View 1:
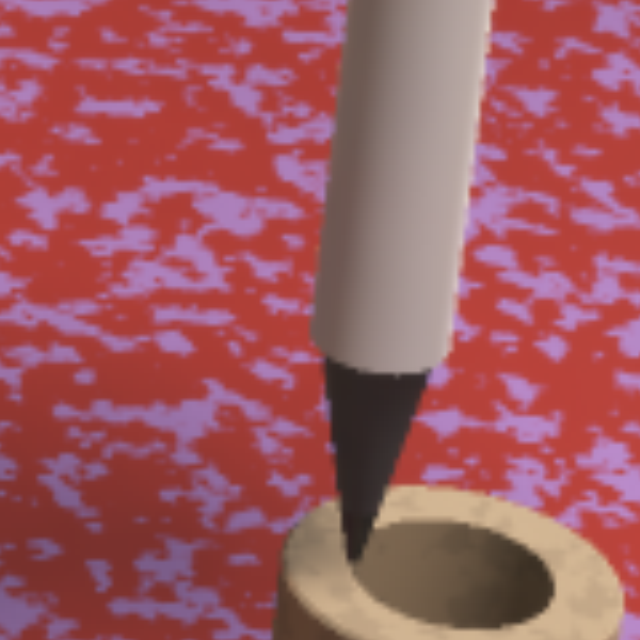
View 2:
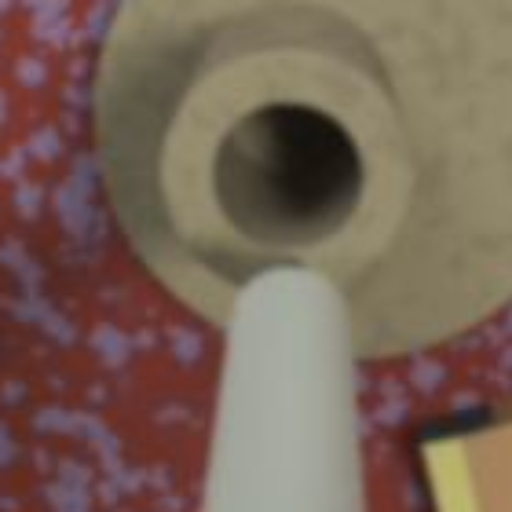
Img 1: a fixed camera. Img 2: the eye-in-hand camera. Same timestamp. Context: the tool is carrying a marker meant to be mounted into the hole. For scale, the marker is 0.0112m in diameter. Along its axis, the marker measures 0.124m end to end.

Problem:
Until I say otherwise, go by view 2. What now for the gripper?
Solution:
Shift the marker 9.0 mm towards the camera. Then slide it straight in.
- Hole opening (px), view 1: [452, 573]
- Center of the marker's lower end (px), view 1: [353, 559]
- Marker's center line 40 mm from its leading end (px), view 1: [406, 113]
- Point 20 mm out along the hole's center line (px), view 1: [479, 355]
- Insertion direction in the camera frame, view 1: [-0.07, 0.95, 0.30]
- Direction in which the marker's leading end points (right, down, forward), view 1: [-0.07, 0.95, 0.30]
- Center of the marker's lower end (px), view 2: [291, 262]
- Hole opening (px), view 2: [287, 176]
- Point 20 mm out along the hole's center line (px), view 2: [285, 225]
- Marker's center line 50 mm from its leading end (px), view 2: [285, 455]
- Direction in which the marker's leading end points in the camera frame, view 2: [0.01, -0.36, 0.93]
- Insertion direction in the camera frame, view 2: [0.01, -0.36, 0.93]
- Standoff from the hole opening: 2.3 mm
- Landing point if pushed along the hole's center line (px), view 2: [292, 256]
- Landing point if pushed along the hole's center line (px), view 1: [350, 584]
